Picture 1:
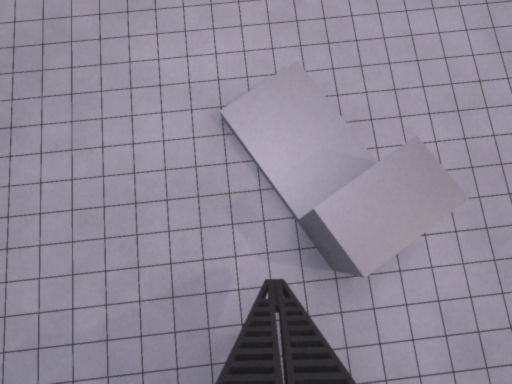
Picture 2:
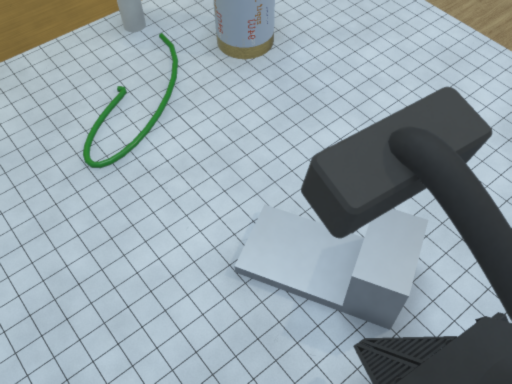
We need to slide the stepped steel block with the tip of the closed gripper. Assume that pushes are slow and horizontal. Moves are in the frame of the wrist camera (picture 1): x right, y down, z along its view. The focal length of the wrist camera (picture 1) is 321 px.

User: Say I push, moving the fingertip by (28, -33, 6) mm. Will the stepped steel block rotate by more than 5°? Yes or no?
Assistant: No

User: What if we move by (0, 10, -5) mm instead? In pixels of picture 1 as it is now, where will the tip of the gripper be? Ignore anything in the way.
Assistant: (274, 306)

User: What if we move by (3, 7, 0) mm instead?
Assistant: (279, 297)

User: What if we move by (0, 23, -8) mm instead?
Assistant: (275, 338)

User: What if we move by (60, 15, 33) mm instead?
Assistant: (373, 292)
